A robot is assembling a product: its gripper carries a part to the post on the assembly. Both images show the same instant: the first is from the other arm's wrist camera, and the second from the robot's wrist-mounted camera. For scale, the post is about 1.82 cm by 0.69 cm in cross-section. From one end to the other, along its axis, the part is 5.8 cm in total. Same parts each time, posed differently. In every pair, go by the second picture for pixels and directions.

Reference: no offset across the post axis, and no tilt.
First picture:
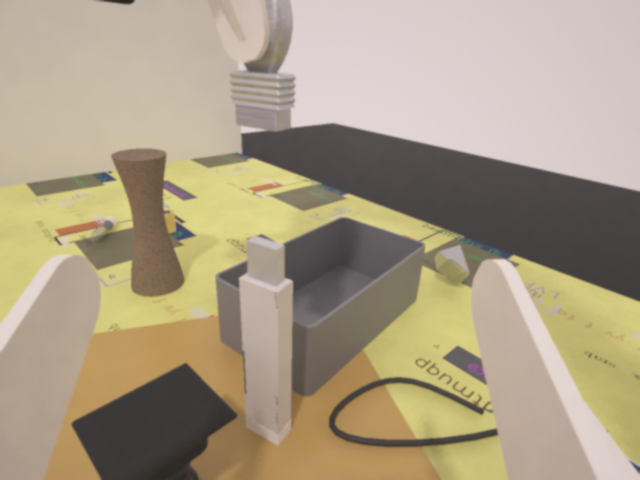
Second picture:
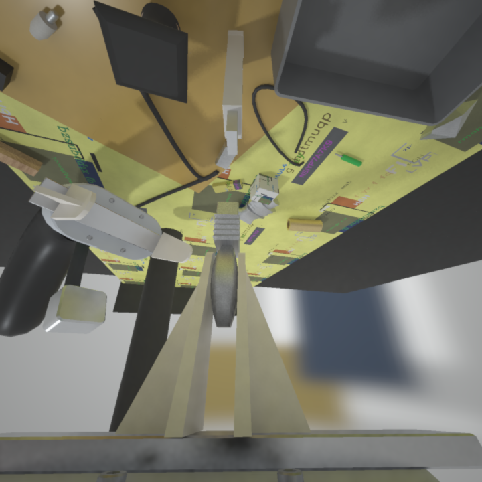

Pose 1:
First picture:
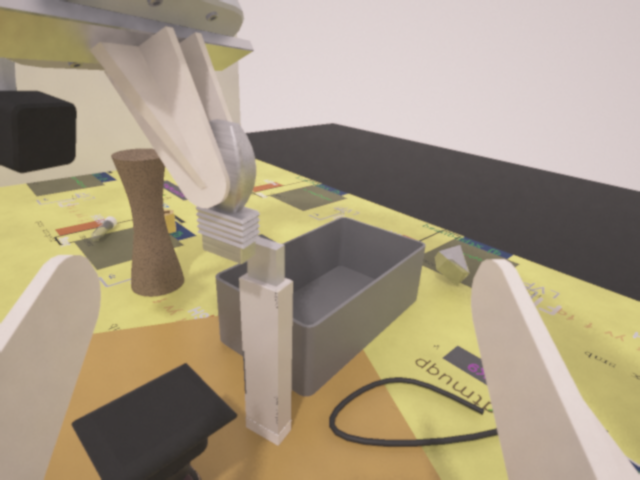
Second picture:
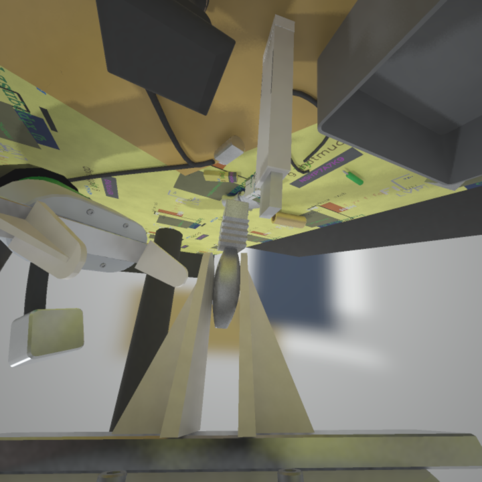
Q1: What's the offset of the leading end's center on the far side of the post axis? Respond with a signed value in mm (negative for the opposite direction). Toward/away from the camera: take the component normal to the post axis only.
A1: -9.6
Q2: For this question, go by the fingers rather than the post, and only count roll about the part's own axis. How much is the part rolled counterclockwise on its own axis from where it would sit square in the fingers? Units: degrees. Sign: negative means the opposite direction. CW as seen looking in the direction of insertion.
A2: -9

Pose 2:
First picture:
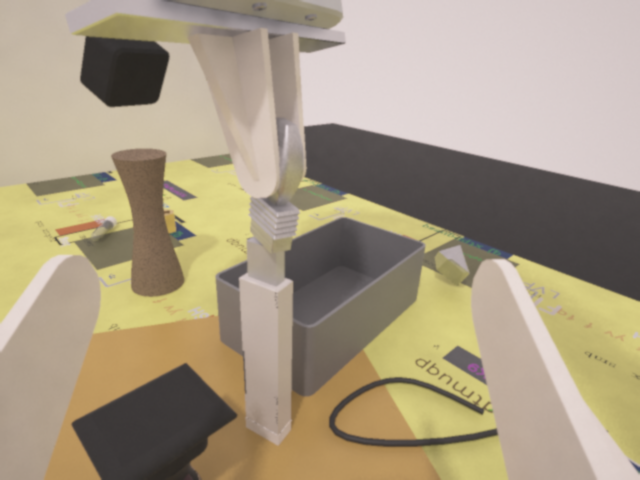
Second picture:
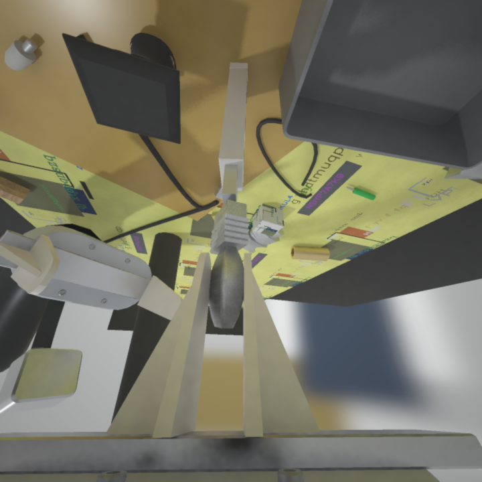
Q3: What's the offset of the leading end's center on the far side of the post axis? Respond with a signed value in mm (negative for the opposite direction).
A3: +2.6
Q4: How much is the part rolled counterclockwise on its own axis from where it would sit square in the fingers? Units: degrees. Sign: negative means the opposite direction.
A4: -23
